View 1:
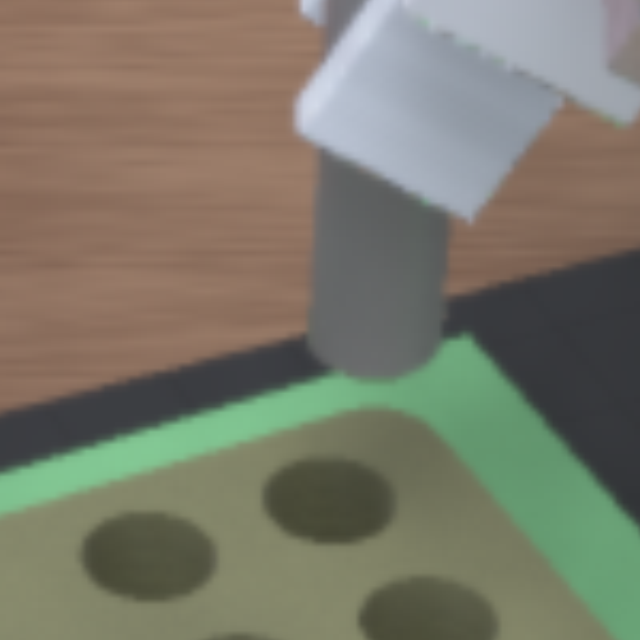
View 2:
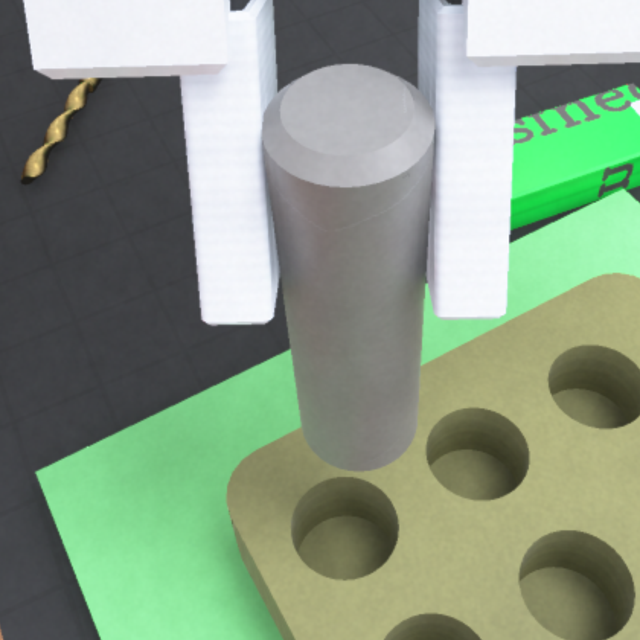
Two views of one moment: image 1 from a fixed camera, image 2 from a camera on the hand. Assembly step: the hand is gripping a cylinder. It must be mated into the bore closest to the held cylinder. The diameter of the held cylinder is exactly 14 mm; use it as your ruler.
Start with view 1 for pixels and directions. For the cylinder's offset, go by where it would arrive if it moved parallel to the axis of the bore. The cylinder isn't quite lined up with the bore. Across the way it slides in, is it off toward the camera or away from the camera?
toward
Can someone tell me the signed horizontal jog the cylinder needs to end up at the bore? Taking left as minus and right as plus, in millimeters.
-3.2 mm
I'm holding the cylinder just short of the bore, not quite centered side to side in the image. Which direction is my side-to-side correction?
Leftward.
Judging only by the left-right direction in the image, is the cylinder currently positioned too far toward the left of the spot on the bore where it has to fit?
No
